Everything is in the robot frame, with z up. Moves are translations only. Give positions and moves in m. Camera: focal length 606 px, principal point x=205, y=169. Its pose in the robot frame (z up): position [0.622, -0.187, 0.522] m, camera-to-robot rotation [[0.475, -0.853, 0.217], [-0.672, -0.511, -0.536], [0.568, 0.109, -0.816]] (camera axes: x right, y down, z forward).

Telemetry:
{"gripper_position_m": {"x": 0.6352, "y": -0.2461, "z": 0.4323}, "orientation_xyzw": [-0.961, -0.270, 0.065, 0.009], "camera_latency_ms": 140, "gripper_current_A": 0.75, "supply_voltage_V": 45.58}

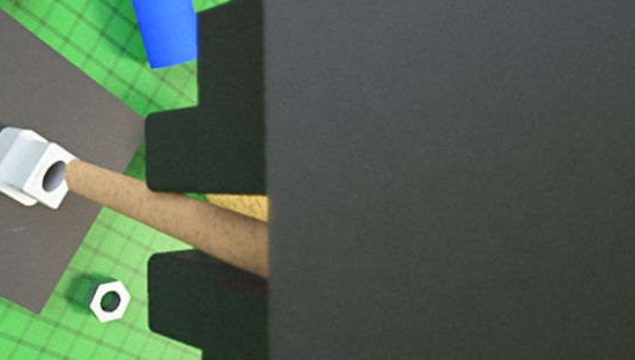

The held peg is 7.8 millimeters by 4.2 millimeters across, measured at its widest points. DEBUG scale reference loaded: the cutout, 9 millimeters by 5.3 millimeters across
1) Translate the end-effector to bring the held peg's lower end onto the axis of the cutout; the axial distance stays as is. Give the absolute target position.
{"x": 0.6332, "y": -0.2450, "z": 0.4323}
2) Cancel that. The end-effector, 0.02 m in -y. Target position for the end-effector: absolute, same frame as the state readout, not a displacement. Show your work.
Now at {"x": 0.6352, "y": -0.2461, "z": 0.4323}
Move by {"x": 0.0000, "y": -0.0200, "z": 0.0000}
x: 0.6352 + 0.0000 = 0.6352
y: -0.2461 - 0.0200 = -0.2661
z: 0.4323 + 0.0000 = 0.4323
So: {"x": 0.6352, "y": -0.2661, "z": 0.4323}
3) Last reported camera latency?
140 ms
